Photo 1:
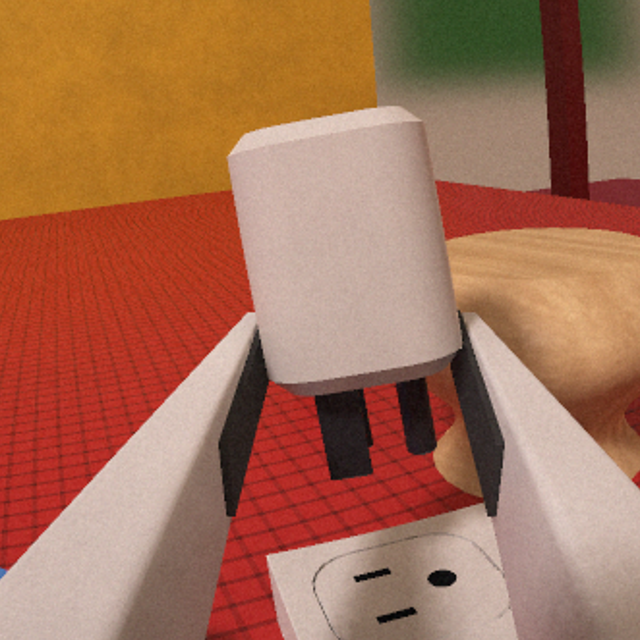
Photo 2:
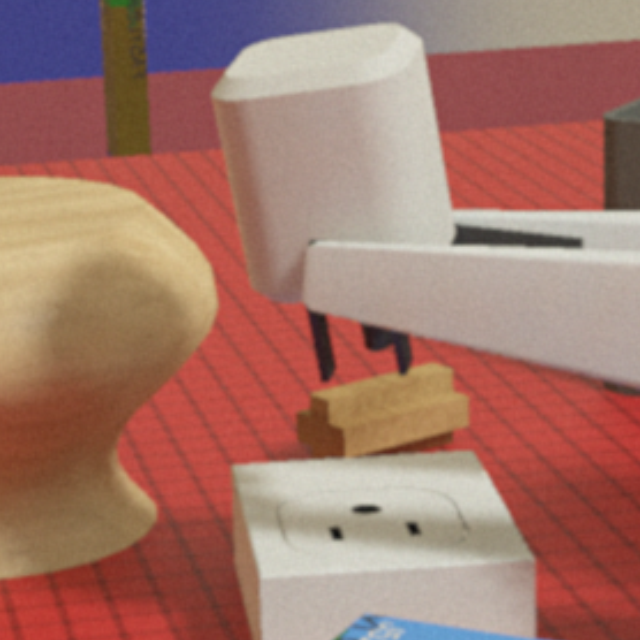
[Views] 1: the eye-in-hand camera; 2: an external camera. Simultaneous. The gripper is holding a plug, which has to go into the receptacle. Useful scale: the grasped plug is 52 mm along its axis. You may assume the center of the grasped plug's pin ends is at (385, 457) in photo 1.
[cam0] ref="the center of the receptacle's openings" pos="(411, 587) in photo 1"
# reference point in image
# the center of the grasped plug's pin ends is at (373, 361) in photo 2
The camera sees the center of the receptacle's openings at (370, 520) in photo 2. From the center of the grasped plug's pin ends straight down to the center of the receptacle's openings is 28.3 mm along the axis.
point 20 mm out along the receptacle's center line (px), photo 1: (406, 494)
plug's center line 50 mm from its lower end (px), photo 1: (328, 141)
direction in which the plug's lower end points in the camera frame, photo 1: [0.18, 0.98, 0.02]
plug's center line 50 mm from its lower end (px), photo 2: (316, 63)
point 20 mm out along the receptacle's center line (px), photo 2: (367, 404)
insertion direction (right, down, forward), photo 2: [0.04, 0.97, 0.25]
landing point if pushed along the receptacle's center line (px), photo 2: (377, 526)
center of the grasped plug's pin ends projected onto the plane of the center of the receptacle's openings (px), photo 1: (395, 593)
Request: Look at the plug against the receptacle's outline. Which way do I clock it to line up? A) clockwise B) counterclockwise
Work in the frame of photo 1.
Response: B
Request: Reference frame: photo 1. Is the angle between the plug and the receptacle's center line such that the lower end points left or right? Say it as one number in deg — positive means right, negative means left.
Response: 6
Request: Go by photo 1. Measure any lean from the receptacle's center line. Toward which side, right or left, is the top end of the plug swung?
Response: left
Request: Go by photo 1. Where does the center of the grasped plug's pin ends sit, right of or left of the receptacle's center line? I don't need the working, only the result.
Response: left
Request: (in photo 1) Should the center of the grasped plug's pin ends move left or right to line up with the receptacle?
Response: right
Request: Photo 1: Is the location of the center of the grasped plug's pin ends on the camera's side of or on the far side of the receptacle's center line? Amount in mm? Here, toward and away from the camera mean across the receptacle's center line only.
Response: camera's side, 2 mm
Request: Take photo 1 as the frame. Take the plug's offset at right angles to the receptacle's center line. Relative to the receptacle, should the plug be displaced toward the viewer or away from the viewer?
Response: Away from the viewer
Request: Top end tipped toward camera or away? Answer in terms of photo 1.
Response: away
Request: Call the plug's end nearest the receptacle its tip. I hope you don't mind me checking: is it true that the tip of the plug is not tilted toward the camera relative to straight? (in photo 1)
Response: No
